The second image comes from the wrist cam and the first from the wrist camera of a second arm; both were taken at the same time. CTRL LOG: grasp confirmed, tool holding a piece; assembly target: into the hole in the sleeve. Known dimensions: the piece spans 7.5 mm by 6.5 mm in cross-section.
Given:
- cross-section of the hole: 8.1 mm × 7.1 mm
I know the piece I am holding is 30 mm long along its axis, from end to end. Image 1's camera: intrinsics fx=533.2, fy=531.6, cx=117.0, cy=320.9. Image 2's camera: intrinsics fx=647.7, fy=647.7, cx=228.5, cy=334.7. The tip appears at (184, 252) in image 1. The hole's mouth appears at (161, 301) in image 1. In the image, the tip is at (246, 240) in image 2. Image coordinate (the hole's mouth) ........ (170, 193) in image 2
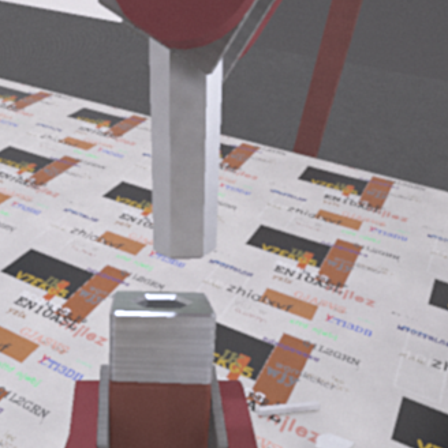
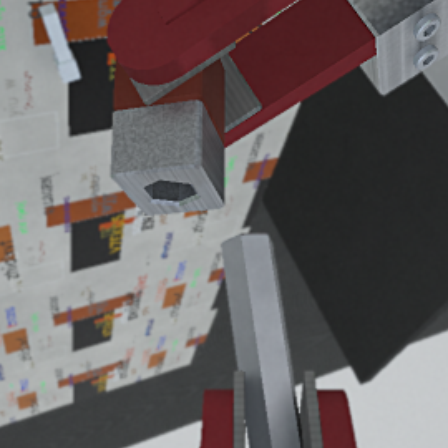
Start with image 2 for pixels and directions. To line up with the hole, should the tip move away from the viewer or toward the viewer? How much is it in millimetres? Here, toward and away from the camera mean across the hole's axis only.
Away, 5 mm
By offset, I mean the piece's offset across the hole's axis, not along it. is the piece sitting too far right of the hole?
yes
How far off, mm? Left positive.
-11 mm
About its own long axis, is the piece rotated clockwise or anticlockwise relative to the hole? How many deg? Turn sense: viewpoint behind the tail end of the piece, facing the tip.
0 deg
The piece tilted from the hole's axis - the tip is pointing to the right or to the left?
Left
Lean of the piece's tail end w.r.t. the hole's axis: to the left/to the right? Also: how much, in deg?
Right, 8 deg
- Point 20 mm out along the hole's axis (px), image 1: (166, 158)
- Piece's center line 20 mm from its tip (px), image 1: (185, 69)
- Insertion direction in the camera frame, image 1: [-0.01, 0.96, 0.28]
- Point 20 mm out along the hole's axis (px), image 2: (167, 326)
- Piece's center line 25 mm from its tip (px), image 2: (273, 422)
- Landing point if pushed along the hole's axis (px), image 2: (246, 179)
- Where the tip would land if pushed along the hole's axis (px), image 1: (181, 324)
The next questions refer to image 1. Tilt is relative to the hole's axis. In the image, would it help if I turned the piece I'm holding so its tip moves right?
No
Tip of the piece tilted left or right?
Right
